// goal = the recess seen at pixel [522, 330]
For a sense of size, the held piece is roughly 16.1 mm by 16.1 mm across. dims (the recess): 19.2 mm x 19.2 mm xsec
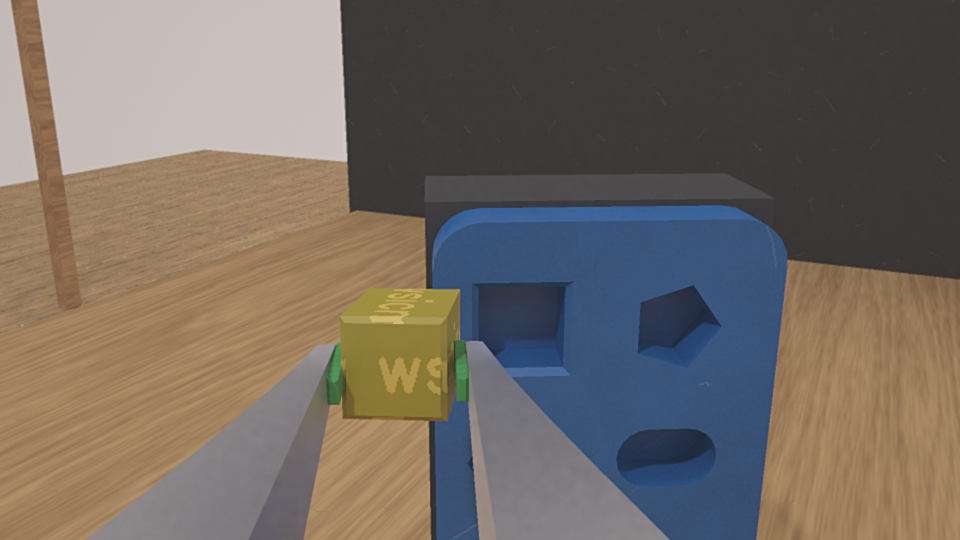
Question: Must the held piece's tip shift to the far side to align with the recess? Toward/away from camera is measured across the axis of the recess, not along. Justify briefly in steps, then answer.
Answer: Leading end at (415, 332), recess at (522, 330)
Gap along the axis ≈ 30.7 mm
Pushed straight in, it lands at (418, 280)
Its miss has a component of 64.0 px to the near side
Scale that way ≈ 4.32 px/mm
Offset = 64.0 / 4.32 = 14.8 mm
Answer: yes

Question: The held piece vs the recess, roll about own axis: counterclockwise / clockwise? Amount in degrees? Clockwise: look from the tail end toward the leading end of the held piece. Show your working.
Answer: Across its leading end, its midline runs from (376, 331) to (455, 332)
Matched to the recess, that would run from (376, 331) to (455, 332)
So it's rolled about 0°
Answer: 0°

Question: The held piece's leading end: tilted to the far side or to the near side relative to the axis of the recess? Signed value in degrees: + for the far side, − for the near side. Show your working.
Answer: Leading end at (415, 332)
20 mm back along its center line: (397, 362)
If it were straight, that would be at (413, 378)
The difference has a component of 17.5 px to the near side
At about 5.93 px/mm, that's 17.5 / 5.93 = 3.0 mm
Its tail end leans asin(3.0 / 20) = 9° that way, so its leading end points to the far side
Answer: 9

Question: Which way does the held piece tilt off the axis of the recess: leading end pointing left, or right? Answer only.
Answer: right

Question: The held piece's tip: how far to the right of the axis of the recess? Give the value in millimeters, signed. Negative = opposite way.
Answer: -20.9

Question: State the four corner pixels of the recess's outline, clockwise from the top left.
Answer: (478, 289), (566, 288), (564, 369), (478, 371)

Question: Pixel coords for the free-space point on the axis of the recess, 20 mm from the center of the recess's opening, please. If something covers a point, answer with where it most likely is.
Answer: (533, 366)

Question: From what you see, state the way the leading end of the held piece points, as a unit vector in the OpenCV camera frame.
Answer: [0.06, -0.16, 0.99]

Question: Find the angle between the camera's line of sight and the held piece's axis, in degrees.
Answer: 16°

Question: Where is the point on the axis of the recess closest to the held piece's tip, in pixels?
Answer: (540, 389)
